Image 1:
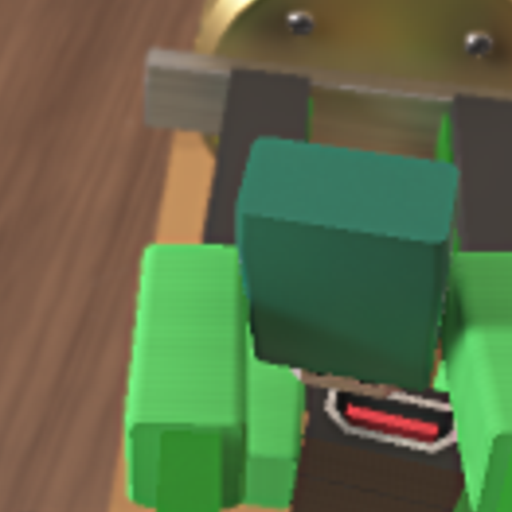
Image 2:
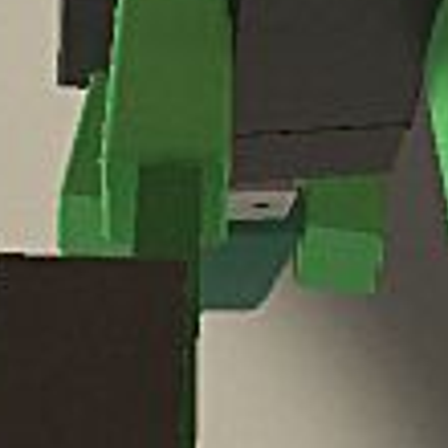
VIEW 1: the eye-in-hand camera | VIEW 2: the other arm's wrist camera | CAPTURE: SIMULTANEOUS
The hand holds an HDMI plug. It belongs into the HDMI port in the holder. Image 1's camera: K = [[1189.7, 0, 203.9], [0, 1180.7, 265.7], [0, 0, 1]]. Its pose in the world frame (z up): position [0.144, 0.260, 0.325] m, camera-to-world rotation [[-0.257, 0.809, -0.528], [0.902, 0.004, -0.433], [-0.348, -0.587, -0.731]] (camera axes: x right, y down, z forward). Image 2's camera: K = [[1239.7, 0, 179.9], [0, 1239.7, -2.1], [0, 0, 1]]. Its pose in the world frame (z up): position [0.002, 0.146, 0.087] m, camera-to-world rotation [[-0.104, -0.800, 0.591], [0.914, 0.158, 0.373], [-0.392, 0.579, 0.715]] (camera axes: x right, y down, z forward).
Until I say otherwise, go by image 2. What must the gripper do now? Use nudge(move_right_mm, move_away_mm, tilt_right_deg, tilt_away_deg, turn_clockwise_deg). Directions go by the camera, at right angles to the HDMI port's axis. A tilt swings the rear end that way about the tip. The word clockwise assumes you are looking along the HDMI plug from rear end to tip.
nudge(6.4, 1.9, 7, -7, 0)
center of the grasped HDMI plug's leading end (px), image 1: (346, 374)
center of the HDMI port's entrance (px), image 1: (393, 417)
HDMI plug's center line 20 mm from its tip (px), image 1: (346, 298)
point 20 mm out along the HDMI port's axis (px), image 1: (419, 328)
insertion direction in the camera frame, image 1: [-0.02, 0.59, 0.80]
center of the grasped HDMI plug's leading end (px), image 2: (241, 176)
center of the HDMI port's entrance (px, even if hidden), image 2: (299, 140)
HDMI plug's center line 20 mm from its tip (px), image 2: (217, 234)
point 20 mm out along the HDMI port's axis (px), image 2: (284, 224)
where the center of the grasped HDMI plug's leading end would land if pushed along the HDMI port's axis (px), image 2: (245, 145)
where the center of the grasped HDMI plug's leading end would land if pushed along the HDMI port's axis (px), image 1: (340, 404)
